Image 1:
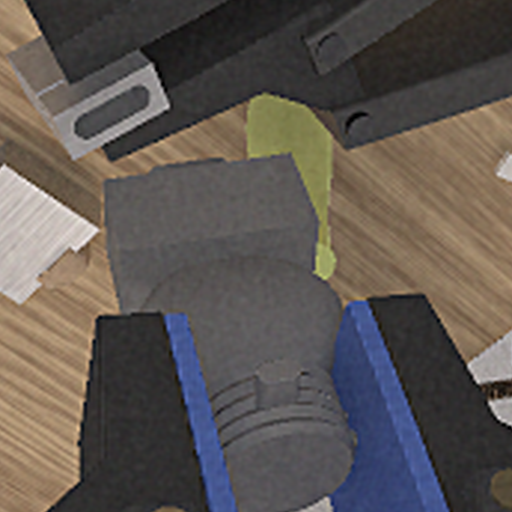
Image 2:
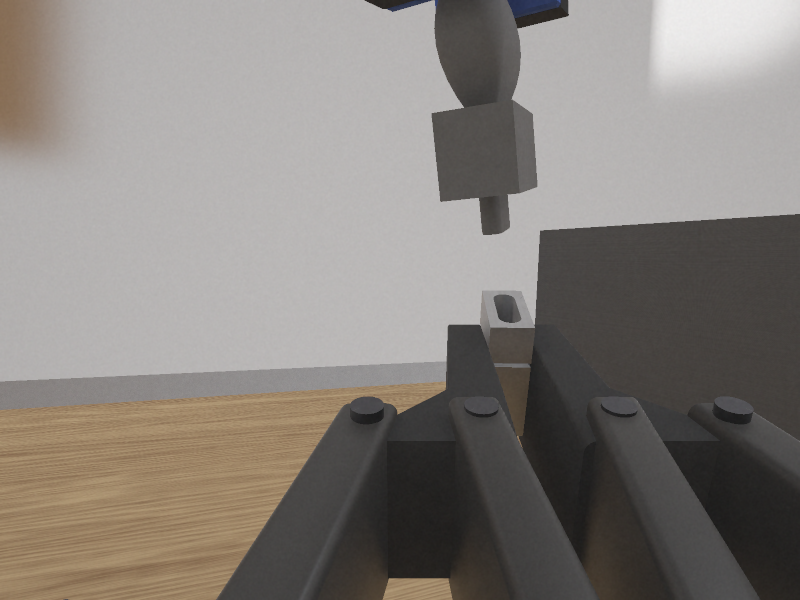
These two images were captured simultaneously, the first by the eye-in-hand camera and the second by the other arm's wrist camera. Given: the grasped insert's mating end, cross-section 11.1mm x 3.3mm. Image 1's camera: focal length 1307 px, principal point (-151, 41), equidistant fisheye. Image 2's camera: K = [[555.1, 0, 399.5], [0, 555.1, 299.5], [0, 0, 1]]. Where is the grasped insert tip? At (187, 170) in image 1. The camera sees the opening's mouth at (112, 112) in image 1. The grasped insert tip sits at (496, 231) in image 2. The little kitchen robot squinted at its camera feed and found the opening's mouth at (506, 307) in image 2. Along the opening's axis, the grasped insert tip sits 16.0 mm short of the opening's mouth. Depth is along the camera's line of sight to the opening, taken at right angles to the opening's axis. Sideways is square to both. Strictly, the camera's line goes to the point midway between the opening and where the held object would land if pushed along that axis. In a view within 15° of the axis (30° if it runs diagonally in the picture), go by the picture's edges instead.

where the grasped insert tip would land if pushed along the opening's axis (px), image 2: (490, 316)

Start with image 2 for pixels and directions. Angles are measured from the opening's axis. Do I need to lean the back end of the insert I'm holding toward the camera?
Yes.

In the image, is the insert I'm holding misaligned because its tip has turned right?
Yes

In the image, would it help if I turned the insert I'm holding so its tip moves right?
No

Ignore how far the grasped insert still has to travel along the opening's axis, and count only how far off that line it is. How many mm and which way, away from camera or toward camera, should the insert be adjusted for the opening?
4 mm away from the camera.

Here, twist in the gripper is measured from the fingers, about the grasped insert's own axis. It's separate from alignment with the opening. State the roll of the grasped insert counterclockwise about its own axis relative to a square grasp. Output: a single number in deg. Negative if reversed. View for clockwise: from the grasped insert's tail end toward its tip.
7
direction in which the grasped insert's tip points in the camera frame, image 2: [0.12, 0.97, 0.20]
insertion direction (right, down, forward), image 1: [-0.17, -0.36, 0.92]

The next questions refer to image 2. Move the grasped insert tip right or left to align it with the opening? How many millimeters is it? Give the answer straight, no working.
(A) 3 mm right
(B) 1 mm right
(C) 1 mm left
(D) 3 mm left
A

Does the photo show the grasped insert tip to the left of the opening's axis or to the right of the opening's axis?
left
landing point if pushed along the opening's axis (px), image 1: (142, 119)
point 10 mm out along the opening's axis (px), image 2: (511, 257)
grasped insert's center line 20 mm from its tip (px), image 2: (486, 106)

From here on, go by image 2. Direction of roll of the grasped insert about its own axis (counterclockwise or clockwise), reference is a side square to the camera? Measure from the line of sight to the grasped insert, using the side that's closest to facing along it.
clockwise
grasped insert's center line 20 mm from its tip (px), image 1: (222, 279)

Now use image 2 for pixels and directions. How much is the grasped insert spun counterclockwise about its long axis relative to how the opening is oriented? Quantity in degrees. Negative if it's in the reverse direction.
-17

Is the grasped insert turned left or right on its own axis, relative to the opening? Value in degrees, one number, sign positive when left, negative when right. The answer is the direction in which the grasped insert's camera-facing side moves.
17
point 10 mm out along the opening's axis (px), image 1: (138, 143)

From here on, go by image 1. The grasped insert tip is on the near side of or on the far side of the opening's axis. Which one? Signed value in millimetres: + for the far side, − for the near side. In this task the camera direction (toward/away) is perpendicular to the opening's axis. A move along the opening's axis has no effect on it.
4
